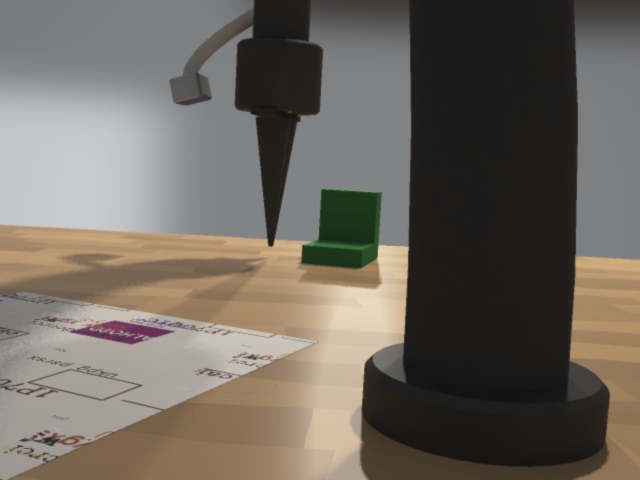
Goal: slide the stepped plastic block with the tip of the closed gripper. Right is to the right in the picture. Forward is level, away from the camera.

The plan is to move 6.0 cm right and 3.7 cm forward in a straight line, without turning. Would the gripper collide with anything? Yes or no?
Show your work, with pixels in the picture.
Path of the gripper's tip: (270, 246) to (332, 245)
Height above the table: 1.1 cm to 1.1 cm
After 4.5 cm, a finger hits the stepped plastic block at (322, 189).
Answer: Yes
